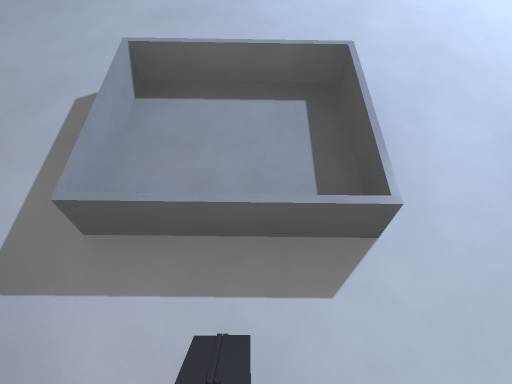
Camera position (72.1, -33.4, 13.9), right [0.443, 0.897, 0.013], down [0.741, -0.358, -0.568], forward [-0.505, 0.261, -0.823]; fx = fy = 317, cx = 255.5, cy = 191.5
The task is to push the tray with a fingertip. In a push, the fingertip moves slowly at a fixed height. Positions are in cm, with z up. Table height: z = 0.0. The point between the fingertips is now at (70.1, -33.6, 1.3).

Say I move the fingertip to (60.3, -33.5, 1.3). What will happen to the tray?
It slides, and turns clockwise by about 20° (seen from above).

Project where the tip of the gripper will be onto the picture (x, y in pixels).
(150, 162)

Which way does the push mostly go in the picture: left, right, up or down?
up

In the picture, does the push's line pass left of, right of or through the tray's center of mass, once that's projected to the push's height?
Left of it
